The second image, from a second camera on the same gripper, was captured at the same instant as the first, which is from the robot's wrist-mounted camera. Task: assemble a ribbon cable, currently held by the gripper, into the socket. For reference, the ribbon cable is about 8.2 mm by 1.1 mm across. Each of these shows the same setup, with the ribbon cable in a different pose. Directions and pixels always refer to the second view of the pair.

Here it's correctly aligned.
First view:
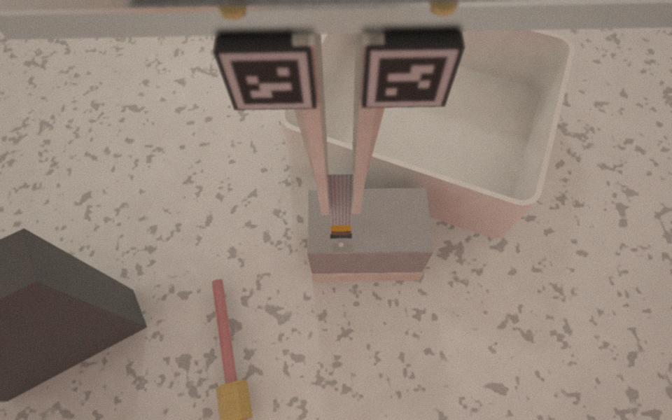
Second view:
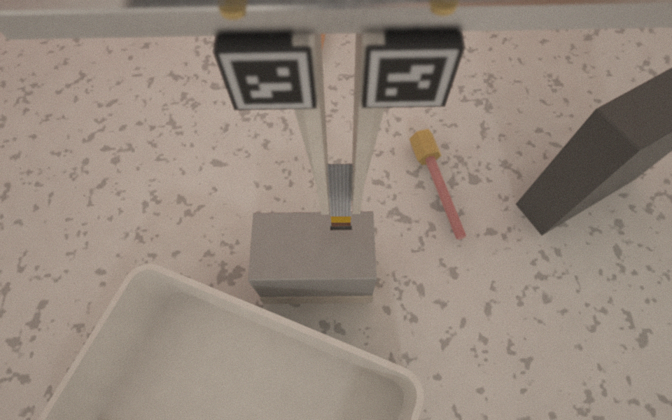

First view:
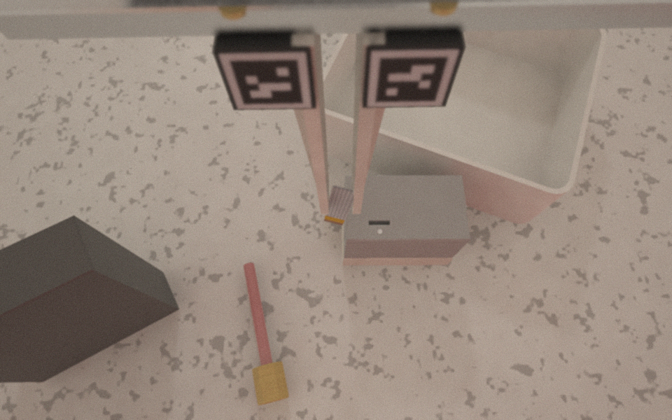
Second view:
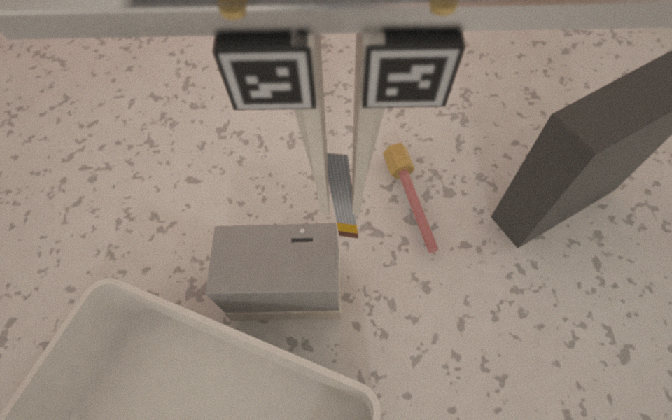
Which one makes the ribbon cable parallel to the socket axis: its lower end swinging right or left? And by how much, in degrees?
Left, 3°
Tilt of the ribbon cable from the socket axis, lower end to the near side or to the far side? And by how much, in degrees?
Near side, 8°
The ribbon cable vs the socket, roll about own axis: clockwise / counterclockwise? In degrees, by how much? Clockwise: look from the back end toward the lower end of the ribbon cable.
Clockwise, 14°
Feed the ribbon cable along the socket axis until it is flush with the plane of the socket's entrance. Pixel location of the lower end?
[348, 237]

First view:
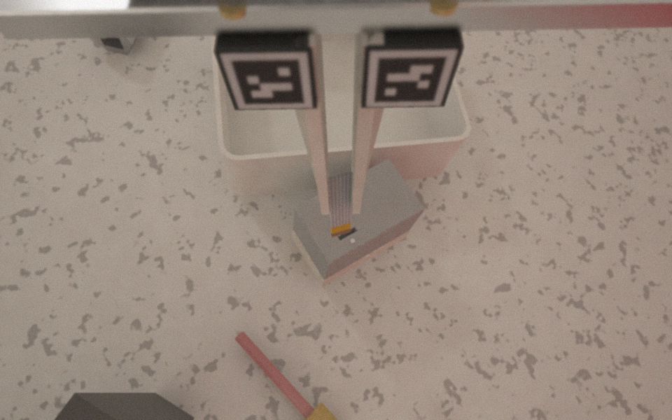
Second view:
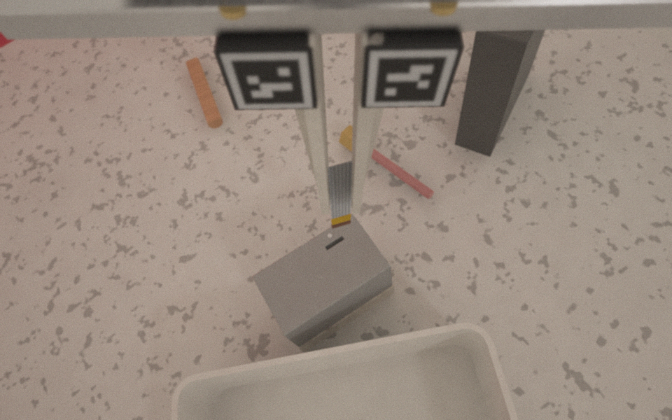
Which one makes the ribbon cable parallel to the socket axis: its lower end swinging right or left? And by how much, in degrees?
Right, 6°
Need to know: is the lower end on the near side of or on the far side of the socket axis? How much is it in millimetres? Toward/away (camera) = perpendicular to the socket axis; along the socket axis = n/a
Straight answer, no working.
Far side, 2.4 mm
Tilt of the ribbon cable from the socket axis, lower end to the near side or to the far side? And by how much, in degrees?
Far side, 4°
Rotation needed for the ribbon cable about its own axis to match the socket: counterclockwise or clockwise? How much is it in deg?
Counterclockwise, 15°
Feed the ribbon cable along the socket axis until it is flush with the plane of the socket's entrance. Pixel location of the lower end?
[343, 234]
